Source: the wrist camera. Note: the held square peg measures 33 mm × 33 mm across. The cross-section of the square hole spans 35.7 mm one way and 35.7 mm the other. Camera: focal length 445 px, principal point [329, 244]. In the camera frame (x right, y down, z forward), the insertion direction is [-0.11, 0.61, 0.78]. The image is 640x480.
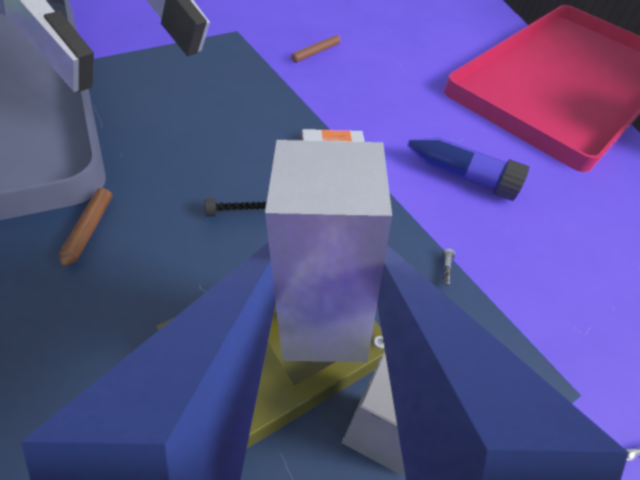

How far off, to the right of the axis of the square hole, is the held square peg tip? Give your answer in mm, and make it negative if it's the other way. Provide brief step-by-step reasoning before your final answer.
Bottom at [325, 325], square hole at [308, 334]
Gap along the axis ≈ 24.9 mm
Pushed straight in, it lands at [320, 350]
Its miss has a component of 14.7 px to the right
Scale that way ≈ 2.16 px/mm
Offset = 14.7 / 2.16 = 6.8 mm
Answer: 6.8
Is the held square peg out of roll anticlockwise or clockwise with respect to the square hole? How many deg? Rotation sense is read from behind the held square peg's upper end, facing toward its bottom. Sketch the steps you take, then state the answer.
Across its bottom, its midline runs from [285, 324] to [365, 326]
Matched to the square hole, that would run from [291, 344] to [357, 307]
So it's rolled about 34° clockwise
Answer: Clockwise, 34°
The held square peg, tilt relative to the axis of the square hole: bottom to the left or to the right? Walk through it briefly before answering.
Bottom at [325, 325]
50 mm back along its center line: [327, 243]
If it were straight, that would be at [341, 253]
The difference has a component of 15.4 px to the left
At about 3.03 px/mm, that's 15.4 / 3.03 = 5.1 mm
Its upper end leans asin(5.1 / 50) = 6° that way, so its bottom points to the right
Answer: Right
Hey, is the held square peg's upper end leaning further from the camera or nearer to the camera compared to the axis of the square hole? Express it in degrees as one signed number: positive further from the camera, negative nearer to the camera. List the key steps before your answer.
Bottom at [325, 325]
50 mm back along its center line: [327, 243]
If it were straight, that would be at [341, 253]
The difference has a component of 8.3 px further from the camera
At about 2.39 px/mm, that's 8.3 / 2.39 = 3.5 mm
Its upper end leans asin(3.5 / 50) = 4° that way, so its bottom points nearer to the camera
Answer: 4
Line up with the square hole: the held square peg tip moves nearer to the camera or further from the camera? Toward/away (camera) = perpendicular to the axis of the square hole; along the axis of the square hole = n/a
Further
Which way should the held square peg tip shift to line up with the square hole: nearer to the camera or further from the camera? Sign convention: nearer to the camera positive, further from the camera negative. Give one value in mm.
-6.8
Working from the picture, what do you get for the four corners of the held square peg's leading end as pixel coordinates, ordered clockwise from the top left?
[288, 292], [363, 293], [367, 362], [282, 360]
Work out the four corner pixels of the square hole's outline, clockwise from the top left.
[256, 321], [320, 290], [360, 347], [294, 385]
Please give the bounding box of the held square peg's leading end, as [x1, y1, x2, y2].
[282, 292, 367, 362]
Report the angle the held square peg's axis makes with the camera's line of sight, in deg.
33°
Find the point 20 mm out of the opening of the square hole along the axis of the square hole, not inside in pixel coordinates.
[311, 313]
